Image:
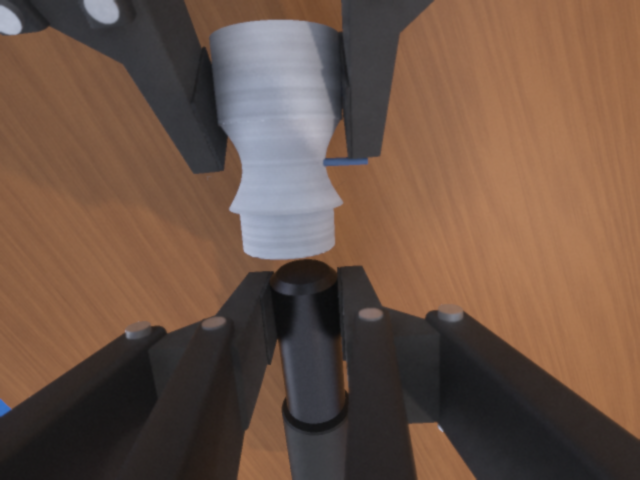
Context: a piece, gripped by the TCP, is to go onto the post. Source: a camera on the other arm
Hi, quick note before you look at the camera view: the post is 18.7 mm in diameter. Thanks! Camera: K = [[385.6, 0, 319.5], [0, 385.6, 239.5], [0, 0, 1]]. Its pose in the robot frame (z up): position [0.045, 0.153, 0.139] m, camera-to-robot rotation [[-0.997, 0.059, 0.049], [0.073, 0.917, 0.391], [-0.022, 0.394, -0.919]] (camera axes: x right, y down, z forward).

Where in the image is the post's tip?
(302, 271)
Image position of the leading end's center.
(289, 246)
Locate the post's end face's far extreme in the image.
(301, 259)
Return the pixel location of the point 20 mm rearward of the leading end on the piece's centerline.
(284, 167)
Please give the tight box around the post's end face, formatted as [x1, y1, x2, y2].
[276, 259, 329, 284]
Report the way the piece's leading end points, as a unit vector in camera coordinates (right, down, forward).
[0.05, 0.97, 0.25]
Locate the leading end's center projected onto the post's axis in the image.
(299, 241)
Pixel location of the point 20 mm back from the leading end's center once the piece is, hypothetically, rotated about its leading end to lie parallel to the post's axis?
(280, 169)
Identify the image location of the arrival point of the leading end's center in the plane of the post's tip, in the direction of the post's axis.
(293, 275)
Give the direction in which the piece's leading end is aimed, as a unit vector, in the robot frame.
[0.02, 0.99, 0.15]
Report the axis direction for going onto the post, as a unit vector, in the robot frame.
[0.00, 1.00, 0.00]
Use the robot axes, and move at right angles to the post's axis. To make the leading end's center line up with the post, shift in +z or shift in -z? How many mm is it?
2.4 mm -z
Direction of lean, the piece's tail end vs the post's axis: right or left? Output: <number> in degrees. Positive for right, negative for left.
2
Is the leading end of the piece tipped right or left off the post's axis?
Left
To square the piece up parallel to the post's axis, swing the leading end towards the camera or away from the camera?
Away
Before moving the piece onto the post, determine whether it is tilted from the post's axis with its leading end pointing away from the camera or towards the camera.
Towards
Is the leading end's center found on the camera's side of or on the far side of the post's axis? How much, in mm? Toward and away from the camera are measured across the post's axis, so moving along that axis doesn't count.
2.1 mm to the camera's side
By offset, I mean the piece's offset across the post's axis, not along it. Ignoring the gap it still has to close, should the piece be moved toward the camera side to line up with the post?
No
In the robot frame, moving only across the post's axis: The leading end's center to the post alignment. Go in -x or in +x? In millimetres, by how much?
2.5 mm -x
